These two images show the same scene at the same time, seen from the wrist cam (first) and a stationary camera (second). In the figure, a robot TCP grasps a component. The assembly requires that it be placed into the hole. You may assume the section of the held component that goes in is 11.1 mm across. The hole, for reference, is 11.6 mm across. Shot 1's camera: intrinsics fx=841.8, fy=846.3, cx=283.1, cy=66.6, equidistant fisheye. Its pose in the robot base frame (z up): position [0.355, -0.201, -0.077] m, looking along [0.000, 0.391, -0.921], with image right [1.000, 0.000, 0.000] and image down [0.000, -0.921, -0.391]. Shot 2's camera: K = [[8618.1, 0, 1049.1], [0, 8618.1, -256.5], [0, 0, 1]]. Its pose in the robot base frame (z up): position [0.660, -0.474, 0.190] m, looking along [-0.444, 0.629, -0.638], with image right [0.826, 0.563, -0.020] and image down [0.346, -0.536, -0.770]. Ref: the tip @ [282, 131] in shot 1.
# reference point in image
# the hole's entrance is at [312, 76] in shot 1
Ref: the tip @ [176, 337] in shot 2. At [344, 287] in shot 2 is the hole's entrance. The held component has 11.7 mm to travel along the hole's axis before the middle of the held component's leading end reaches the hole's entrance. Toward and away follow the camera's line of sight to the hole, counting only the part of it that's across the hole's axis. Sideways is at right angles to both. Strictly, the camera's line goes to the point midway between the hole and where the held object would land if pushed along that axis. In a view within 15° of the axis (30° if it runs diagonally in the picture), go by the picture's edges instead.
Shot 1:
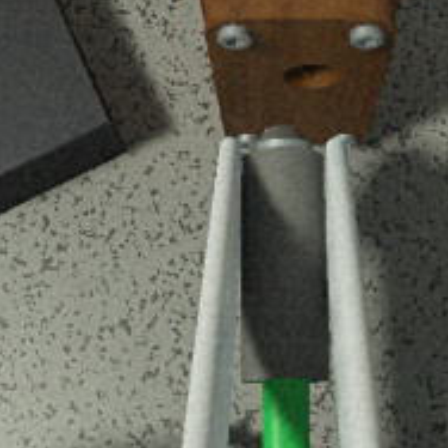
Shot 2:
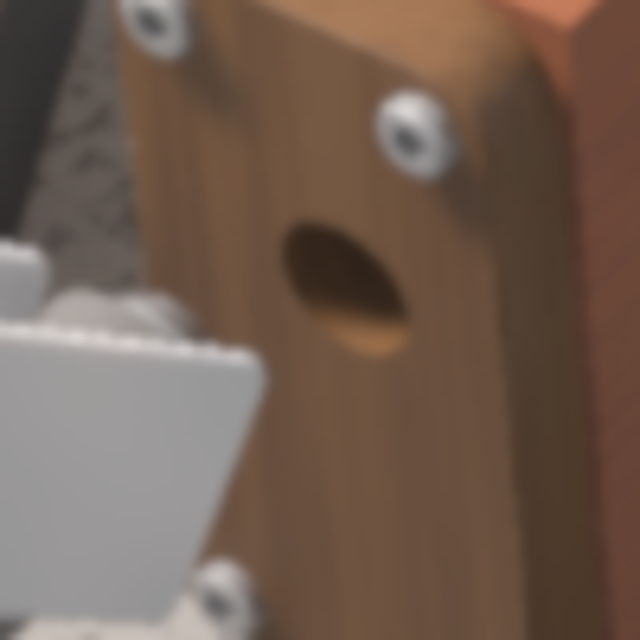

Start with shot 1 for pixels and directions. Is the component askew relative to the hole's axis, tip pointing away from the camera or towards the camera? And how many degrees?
away, 1 degree

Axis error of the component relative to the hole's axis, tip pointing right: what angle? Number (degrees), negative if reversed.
-1

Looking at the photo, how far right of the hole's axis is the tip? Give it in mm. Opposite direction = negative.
-6

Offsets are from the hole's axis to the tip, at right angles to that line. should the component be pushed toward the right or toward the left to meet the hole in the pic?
toward the right

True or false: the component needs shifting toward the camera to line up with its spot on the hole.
False

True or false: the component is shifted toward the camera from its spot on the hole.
True
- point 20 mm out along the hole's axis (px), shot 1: [313, 176]
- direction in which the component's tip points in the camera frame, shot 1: [-0.01, -0.91, 0.41]
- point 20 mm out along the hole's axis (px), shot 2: [167, 453]
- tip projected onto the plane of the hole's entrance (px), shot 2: [279, 242]
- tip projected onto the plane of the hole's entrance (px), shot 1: [282, 73]
